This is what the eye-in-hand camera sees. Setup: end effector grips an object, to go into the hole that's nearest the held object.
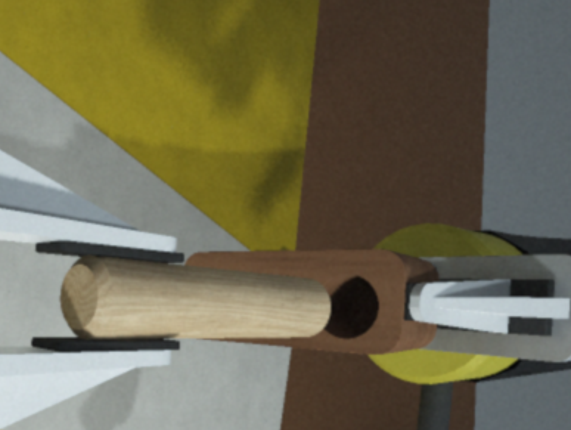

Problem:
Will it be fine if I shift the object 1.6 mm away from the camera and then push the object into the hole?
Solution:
Not yet. That move goes the wrong way. Swing the object's back end 9° towards the camera, pivoting on its leading end. Shift the object 1.6 mm towards the camera. Then slide it straight in.
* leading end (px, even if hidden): (308, 307)
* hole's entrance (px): (346, 306)
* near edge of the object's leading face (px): (327, 308)
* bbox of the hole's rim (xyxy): [315, 273, 379, 338]
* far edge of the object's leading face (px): (289, 307)
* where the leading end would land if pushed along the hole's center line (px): (341, 308)
